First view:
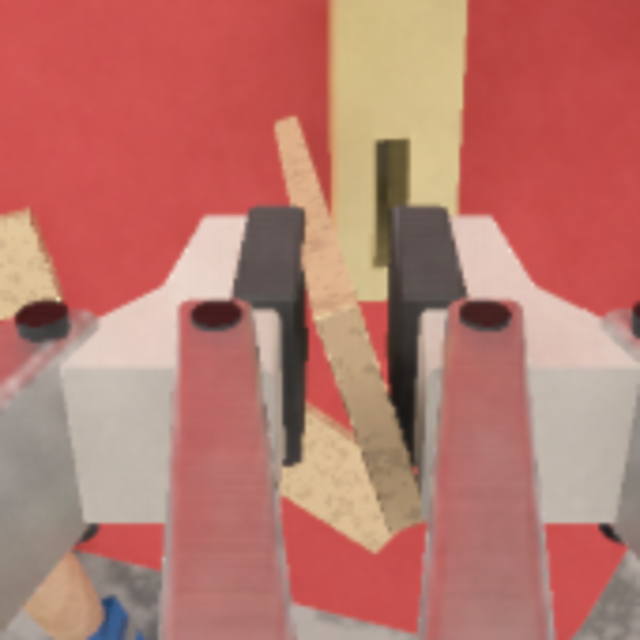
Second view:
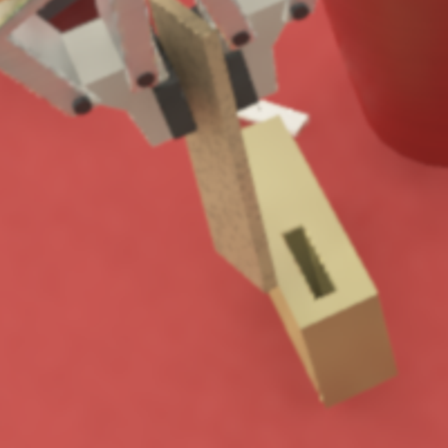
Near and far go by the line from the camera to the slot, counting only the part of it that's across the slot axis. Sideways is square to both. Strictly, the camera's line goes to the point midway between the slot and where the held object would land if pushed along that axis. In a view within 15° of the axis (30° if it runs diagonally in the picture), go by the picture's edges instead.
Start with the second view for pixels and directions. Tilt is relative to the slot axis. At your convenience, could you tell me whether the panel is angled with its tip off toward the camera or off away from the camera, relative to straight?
Toward

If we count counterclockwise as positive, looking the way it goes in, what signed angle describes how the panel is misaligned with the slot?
17°

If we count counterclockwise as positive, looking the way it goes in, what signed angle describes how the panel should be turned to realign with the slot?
-17°

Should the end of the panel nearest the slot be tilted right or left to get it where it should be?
right

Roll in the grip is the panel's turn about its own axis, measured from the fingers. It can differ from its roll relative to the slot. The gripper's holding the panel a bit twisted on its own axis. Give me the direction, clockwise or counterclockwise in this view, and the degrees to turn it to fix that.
Clockwise, 17°

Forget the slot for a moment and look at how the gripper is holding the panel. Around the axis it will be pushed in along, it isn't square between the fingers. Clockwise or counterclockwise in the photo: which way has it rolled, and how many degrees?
counterclockwise, 17 degrees

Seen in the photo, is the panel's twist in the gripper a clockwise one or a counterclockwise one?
It's a counterclockwise twist.

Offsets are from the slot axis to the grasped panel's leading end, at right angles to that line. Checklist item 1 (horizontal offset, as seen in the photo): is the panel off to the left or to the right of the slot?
Left
